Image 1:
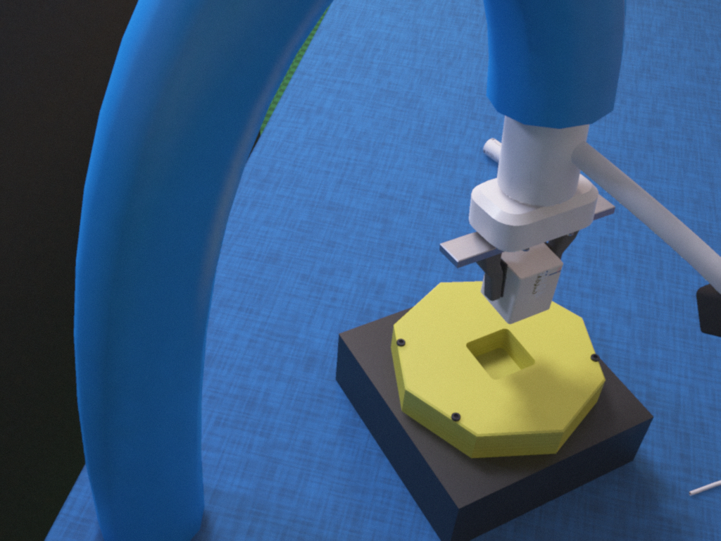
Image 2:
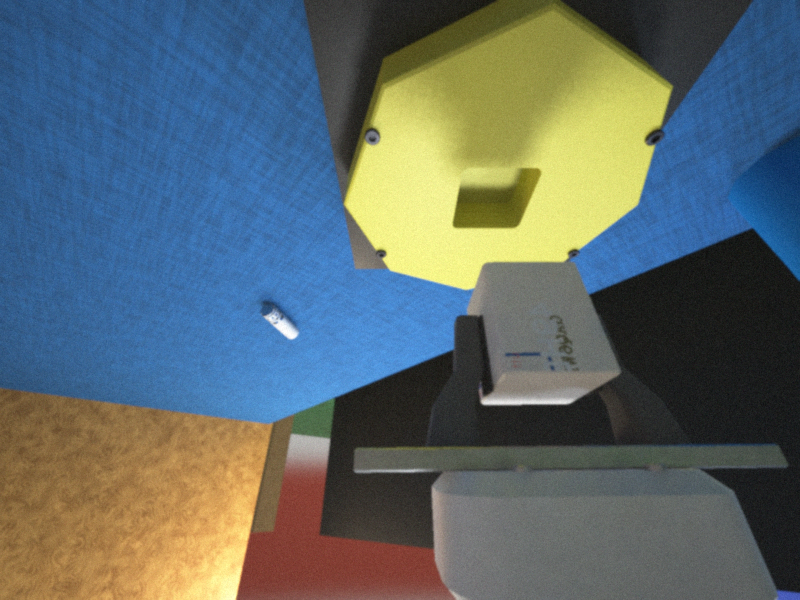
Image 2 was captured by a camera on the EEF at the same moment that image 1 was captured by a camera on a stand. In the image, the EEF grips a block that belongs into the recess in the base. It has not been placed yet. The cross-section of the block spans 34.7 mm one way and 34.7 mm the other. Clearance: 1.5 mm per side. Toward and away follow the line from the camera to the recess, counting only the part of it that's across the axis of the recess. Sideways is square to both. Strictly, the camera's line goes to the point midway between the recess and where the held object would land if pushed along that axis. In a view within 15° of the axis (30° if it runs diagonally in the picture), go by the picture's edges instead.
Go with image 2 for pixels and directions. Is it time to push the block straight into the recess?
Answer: Yes. It's lined up and straight, so push it straight in.
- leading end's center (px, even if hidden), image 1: (514, 300)
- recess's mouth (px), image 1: (500, 353)
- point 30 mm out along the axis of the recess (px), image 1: (507, 325)
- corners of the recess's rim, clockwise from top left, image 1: (463, 343), (506, 327), (537, 363), (493, 381)
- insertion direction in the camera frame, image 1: [-0.06, 0.71, 0.70]
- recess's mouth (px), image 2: (493, 201)
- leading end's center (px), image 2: (515, 288)
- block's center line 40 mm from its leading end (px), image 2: (540, 383)
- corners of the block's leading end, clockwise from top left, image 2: (484, 261), (574, 261), (540, 309), (467, 309)
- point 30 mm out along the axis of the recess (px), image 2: (504, 244)
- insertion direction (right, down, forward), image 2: [-0.01, -0.83, 0.55]
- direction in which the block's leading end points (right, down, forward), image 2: [-0.01, -0.83, 0.56]
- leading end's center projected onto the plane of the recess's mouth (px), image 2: (492, 201)
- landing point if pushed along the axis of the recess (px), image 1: (500, 353)
